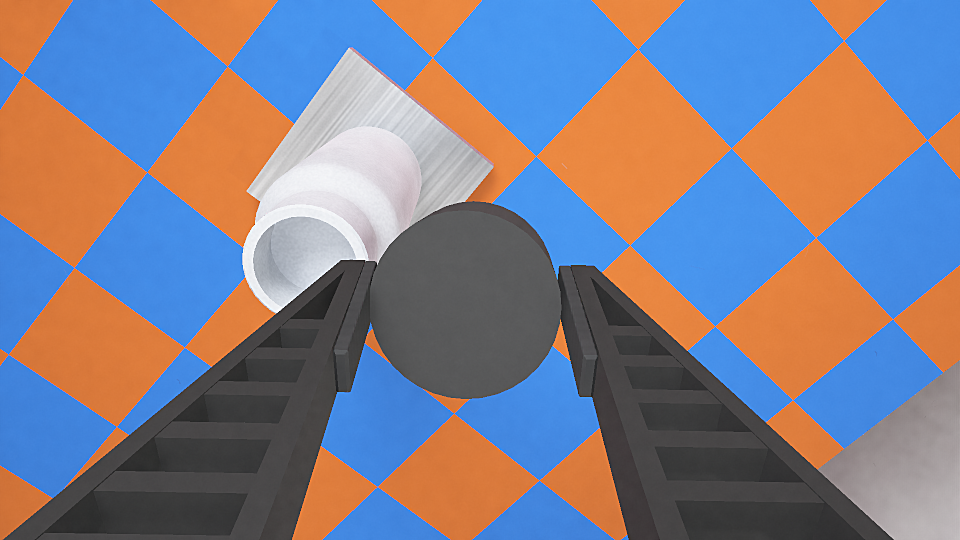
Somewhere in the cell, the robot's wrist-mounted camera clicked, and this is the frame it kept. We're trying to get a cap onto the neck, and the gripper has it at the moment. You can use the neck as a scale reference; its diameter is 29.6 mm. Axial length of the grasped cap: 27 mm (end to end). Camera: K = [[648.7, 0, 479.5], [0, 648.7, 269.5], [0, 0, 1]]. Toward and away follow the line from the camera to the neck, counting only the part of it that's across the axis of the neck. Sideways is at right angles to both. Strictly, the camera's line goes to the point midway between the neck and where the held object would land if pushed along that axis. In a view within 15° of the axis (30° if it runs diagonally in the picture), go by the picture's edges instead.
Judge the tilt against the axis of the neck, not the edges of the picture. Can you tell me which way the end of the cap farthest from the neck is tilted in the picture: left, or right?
Left
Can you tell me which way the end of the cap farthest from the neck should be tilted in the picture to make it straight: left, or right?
Right
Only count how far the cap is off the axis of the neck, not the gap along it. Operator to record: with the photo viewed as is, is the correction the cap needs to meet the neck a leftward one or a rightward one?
Leftward
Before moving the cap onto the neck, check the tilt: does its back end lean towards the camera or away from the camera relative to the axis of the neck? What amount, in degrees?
8° towards
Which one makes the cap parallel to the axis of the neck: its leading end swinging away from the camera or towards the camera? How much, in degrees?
8° towards
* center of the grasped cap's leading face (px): x=474, y=280
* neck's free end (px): x=305, y=266
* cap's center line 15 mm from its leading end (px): x=469, y=293
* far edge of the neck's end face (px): x=289, y=318
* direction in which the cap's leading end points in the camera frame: [0.06, -0.17, 0.98]
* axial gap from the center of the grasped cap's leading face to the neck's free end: 6.1 mm
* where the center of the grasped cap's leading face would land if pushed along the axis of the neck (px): x=474, y=271
